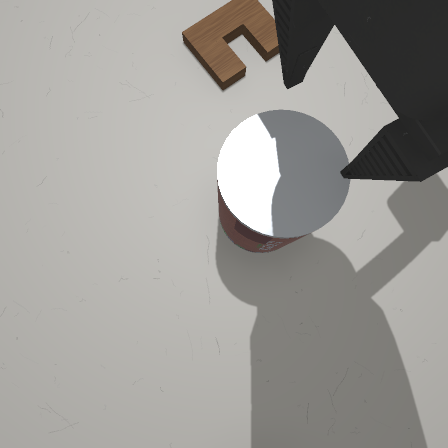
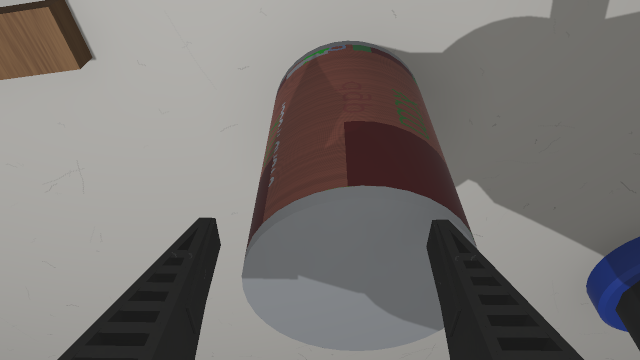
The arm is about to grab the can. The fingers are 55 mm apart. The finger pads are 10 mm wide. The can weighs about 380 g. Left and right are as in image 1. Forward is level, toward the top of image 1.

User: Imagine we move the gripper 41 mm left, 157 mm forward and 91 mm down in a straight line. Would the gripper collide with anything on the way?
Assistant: Yes.
